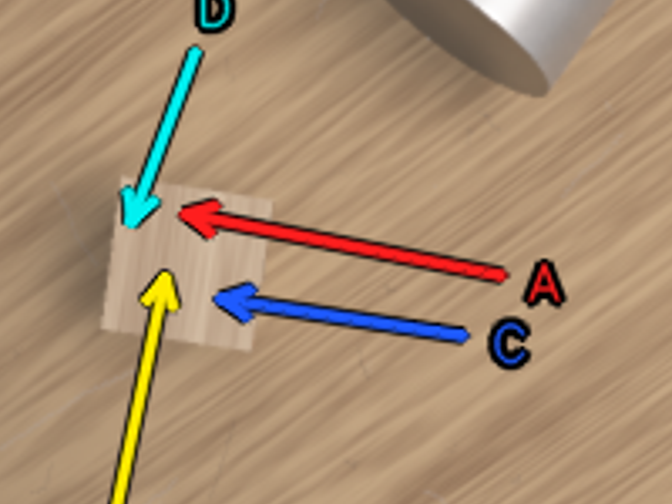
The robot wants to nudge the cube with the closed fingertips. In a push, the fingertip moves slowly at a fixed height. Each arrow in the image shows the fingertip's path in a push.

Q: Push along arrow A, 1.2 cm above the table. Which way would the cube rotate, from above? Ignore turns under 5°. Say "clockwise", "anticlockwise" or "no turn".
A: anticlockwise
